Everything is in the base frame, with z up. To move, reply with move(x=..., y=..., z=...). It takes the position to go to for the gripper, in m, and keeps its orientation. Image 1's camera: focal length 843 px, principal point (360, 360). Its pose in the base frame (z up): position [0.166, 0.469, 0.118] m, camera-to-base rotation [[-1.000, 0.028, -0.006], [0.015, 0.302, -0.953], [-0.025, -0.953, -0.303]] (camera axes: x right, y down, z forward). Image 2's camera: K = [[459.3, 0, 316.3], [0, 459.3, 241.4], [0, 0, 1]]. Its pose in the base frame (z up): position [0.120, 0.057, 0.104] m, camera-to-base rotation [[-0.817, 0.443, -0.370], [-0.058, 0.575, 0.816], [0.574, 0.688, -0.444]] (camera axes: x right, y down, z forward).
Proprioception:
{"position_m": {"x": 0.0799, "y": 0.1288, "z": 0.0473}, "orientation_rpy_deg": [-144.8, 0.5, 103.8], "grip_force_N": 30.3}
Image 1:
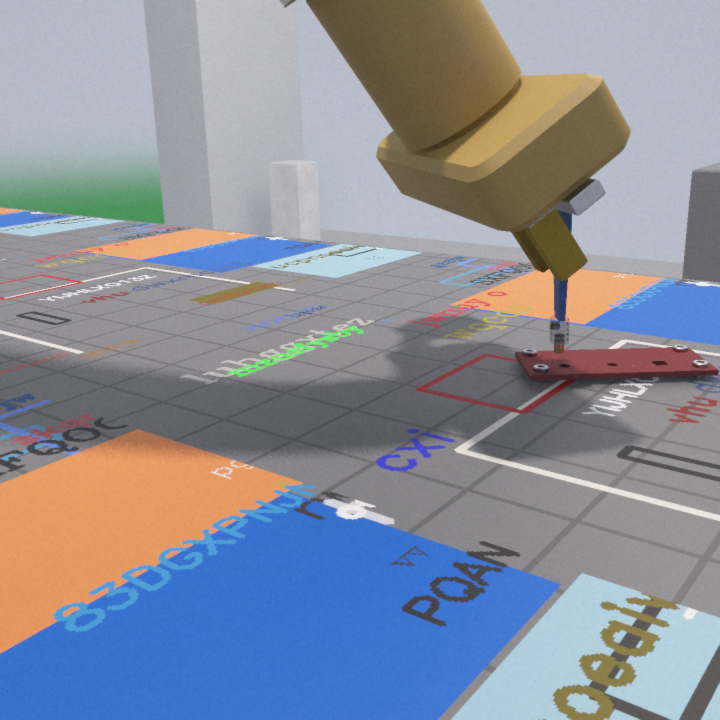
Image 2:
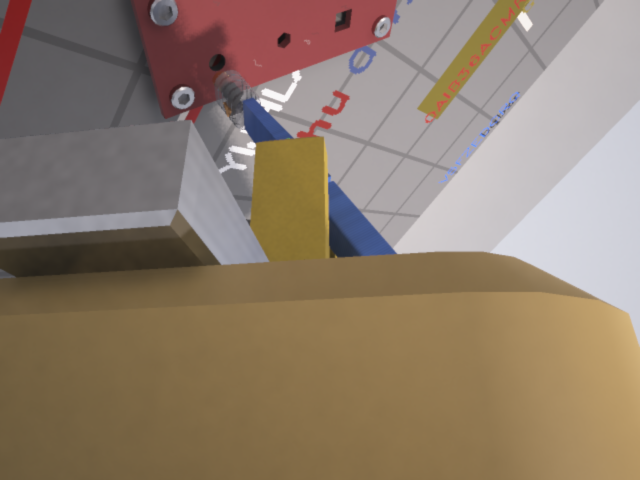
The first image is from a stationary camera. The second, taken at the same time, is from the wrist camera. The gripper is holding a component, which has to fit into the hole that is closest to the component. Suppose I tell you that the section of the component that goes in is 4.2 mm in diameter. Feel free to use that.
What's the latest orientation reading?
[-144.8, 0.5, 103.8]
